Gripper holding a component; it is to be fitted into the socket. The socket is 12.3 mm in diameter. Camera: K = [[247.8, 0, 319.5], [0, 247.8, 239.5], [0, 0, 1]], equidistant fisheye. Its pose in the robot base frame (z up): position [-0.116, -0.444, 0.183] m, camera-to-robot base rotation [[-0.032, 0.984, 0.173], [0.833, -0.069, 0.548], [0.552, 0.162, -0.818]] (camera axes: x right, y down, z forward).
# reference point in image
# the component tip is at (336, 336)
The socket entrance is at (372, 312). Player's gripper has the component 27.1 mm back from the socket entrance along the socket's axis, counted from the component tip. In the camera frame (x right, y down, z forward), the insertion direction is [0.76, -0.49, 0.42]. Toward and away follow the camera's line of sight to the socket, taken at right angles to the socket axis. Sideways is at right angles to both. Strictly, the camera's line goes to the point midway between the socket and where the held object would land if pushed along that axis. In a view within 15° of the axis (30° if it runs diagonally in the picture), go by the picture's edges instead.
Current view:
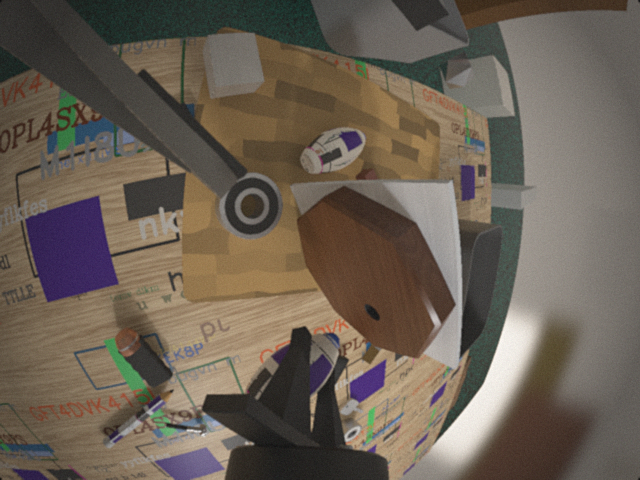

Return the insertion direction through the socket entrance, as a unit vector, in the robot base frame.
[-0.44, 0.90, 0.00]
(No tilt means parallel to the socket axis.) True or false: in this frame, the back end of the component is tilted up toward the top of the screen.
False
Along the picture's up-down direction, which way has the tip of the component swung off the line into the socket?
Upward
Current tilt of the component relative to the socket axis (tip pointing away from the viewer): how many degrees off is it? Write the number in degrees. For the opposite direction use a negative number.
+0.5
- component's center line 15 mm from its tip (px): (316, 354)
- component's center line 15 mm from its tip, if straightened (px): (314, 353)
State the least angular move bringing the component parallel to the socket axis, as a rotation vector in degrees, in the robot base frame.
[3, 1, -2]
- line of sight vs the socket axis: 66.1°
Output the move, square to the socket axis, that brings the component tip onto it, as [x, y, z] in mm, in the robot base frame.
[4.6, 2.2, -0.2]
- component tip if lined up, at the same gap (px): (338, 341)
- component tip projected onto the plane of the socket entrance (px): (370, 306)
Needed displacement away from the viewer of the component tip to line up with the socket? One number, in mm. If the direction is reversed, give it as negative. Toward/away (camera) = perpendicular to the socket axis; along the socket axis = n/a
+3.9
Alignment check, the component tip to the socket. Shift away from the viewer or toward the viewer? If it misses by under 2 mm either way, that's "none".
away
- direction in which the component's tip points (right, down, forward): [0.72, -0.54, 0.45]
